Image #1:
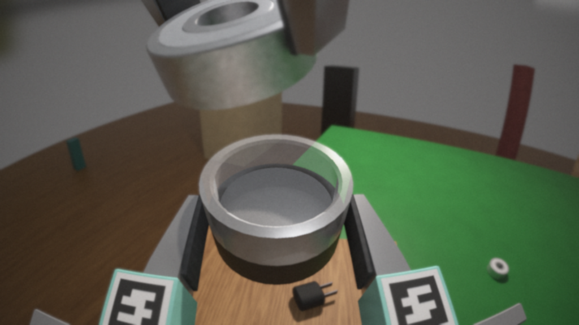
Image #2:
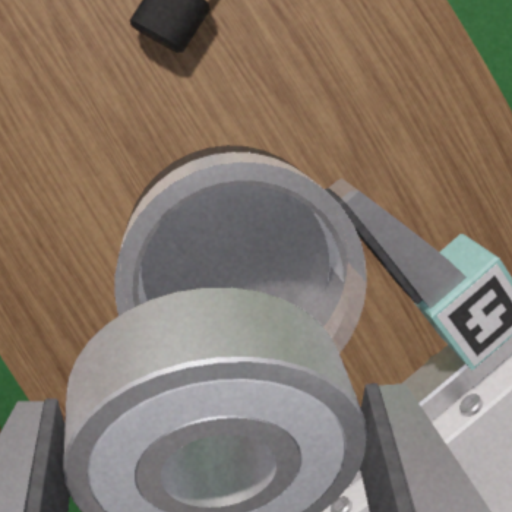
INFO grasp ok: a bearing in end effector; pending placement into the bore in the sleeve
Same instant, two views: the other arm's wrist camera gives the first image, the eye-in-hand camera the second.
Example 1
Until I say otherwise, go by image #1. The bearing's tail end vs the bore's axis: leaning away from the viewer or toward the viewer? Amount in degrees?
15 deg toward
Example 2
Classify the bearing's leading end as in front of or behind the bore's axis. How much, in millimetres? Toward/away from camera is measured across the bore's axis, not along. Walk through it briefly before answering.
Image #1: leading end at [239, 59], bore at [276, 174]
Image #2: leading end at [206, 400], bore at [243, 289]
Let g be the gap along the axis, d the offset away from image #1's camera, and s the offset to the right in image #1
s ≈ -7.9 mm
In image #1 it looks 25.0 mm out along the axis: 0.76 g + 0.64 d + 0.05 s = 25.0
In image #2 it looks 11.5 mm out along the axis: 0.34 g - 0.83 d - 0.45 s = 11.5
Solving: g = 30.8 mm, d = 3.1 mm
Answer: 3.1 mm behind
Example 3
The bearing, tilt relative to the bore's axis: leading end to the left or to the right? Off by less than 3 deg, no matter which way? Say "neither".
right
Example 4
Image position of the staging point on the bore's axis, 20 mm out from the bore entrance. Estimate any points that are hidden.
[276, 106]
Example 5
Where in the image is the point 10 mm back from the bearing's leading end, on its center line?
[228, 18]
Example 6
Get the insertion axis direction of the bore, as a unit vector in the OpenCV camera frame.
[-0.02, 0.79, 0.61]
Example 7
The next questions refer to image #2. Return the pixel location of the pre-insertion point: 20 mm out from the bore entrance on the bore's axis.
[258, 337]
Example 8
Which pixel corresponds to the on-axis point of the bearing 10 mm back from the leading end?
[217, 464]
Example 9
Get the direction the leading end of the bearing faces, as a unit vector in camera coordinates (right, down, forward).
[-0.14, -0.61, 0.78]
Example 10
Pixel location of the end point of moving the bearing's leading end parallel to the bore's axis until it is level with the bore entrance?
[196, 311]
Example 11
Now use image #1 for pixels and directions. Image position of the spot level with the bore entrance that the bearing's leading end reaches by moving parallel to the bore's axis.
[247, 169]
